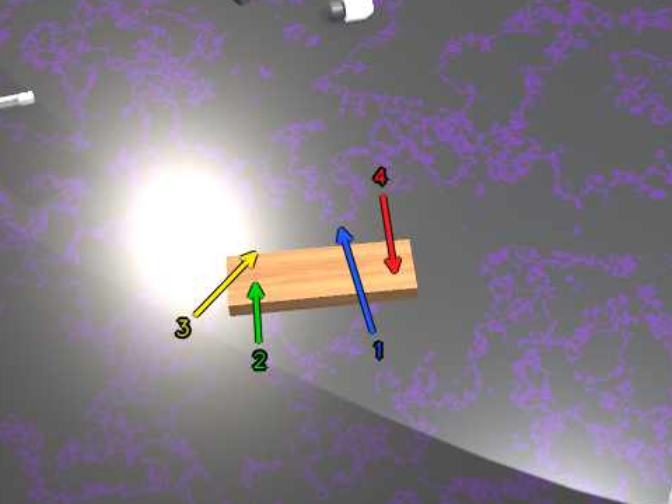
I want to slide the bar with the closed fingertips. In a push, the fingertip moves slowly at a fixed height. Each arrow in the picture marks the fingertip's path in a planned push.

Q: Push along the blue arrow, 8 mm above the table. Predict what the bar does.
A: It slides, and turns counterclockwise by about 50° (seen from above).
